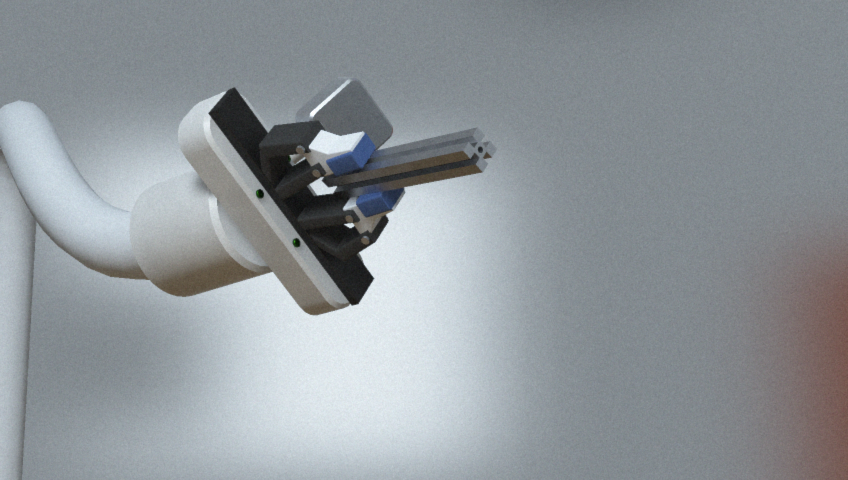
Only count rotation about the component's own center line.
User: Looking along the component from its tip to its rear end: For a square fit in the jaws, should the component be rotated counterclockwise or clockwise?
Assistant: clockwise
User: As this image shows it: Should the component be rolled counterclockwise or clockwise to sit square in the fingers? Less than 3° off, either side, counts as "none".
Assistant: clockwise
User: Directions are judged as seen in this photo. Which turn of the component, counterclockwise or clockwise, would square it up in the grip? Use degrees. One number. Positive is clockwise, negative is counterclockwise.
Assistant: 8
